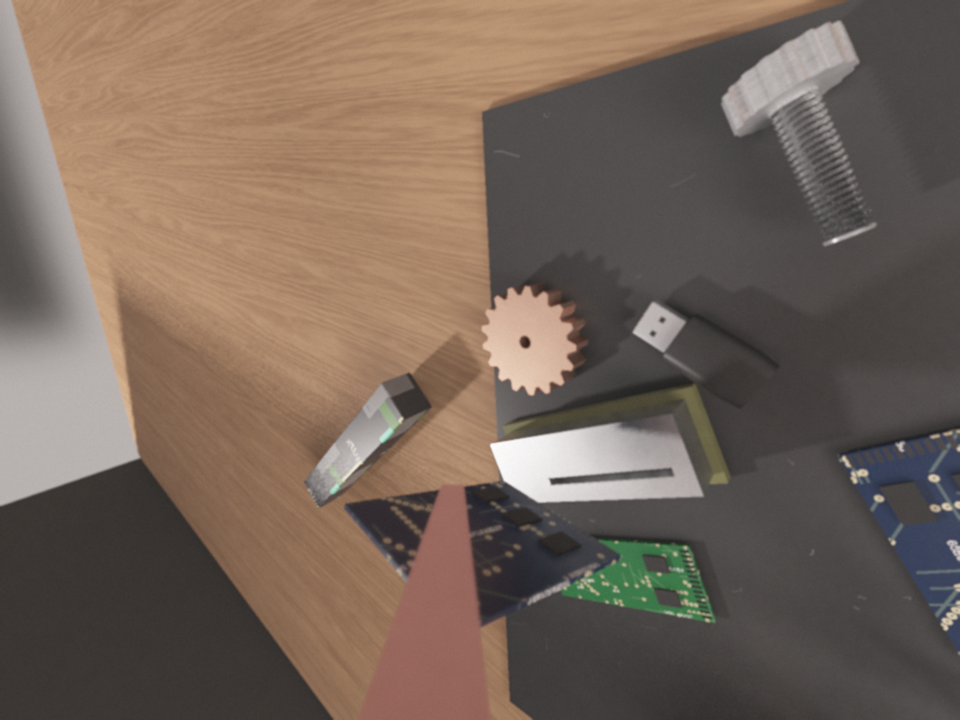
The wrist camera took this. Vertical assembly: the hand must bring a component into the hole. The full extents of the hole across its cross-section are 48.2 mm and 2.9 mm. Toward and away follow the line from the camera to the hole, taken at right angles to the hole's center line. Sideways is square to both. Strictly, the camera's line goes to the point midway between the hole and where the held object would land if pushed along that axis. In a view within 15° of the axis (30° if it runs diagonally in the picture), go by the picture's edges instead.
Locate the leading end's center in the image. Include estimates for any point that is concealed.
(555, 515)
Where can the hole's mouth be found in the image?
(604, 477)
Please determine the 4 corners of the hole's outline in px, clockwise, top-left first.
(547, 478), (671, 468), (674, 477), (550, 485)
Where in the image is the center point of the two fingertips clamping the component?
(454, 519)
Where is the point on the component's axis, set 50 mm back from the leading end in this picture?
(431, 548)
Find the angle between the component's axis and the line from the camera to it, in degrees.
37°
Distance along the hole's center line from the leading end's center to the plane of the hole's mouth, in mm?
23 mm
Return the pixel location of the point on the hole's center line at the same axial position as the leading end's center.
(573, 512)
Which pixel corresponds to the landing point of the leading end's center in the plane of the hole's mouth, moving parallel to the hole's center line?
(587, 481)
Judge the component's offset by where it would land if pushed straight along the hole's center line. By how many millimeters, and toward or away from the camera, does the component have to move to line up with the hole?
6 mm toward the camera.
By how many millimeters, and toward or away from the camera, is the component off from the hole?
6 mm away from the camera.
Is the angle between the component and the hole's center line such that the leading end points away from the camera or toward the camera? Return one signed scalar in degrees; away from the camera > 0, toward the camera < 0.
12
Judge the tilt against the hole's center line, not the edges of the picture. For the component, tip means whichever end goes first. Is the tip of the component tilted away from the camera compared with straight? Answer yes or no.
yes
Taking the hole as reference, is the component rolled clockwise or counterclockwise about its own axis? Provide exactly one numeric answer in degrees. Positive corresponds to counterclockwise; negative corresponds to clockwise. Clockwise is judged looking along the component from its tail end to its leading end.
-29
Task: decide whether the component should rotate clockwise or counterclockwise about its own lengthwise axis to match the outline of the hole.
counterclockwise
